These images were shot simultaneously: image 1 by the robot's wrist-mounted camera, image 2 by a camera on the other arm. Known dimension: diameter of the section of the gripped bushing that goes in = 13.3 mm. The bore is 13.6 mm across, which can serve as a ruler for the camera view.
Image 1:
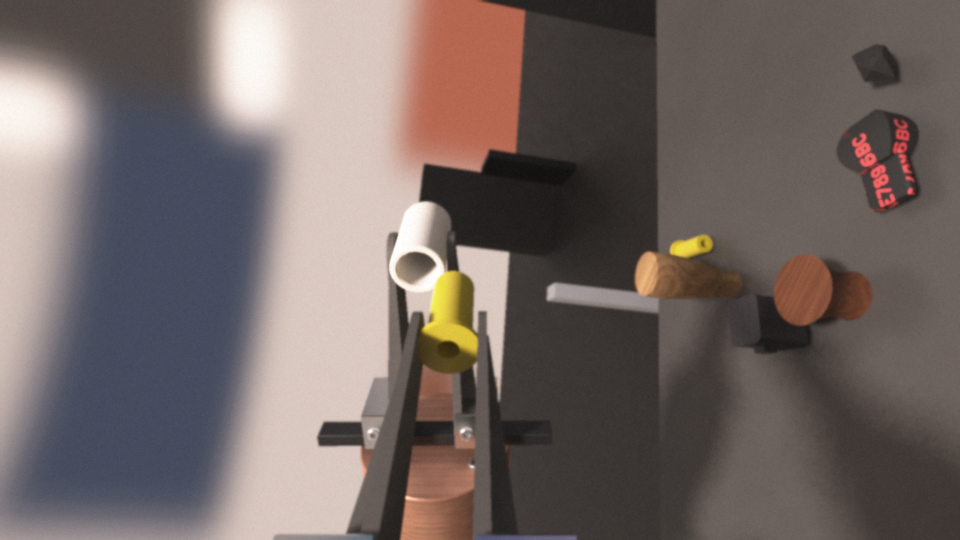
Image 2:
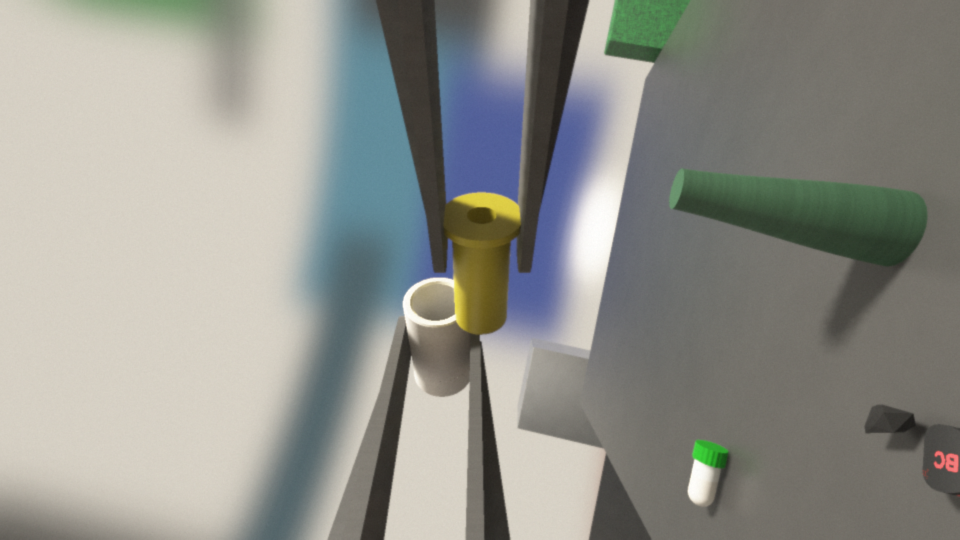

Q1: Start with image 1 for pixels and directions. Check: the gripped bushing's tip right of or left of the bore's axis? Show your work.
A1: Tip at (454, 288), bore at (417, 270)
Gap along the axis ≈ 1.3 mm
Pushed straight in, it lands at (454, 286)
Its miss has a component of 38.9 px right
Scale that way ≈ 3.03 px/mm
Offset = 38.9 / 3.03 = 12.8 mm
Final answer: right
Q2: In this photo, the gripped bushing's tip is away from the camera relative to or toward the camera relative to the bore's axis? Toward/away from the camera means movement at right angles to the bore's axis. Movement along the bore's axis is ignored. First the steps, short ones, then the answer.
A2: Image 1: tip at (454, 288), bore at (417, 270)
Image 2: tip at (481, 315), bore at (437, 300)
Let g be the gap along the axis, d the offset away from image 1's camera, and s the offset to the right in image 1
s ≈ 12.9 mm
In image 1 it looks 3.3 mm out along the axis: 0.55 g + 0.83 d - 0.06 s = 3.3
In image 2 it looks -4.9 mm out along the axis: 0.68 g - 0.69 d - 0.23 s = -4.9
Solving: g = 1.3 mm, d = 4.1 mm
Final answer: away
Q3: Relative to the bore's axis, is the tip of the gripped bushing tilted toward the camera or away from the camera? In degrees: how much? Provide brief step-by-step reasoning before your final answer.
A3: Tip at (454, 288)
30 mm back along its center line: (448, 346)
If it were straight, that would be at (448, 349)
The difference has a component of 3.1 px toward the camera
At about 2.69 px/mm, that's 3.1 / 2.69 = 1.2 mm
Its rear end leans asin(1.2 / 30) = 2° that way, so its tip points away from the camera
Final answer: 2° away
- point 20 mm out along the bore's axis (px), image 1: (409, 307)
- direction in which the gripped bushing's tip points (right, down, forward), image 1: [0.01, -0.51, 0.86]
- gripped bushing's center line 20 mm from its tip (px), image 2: (481, 255)
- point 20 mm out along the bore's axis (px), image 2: (432, 244)
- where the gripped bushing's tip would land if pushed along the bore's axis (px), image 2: (481, 318)
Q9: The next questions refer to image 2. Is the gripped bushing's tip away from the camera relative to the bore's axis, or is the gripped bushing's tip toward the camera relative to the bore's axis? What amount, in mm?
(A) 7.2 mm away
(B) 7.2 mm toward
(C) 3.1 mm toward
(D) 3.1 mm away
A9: B
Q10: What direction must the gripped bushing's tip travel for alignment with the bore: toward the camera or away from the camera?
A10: away
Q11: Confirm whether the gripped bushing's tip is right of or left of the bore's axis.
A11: right
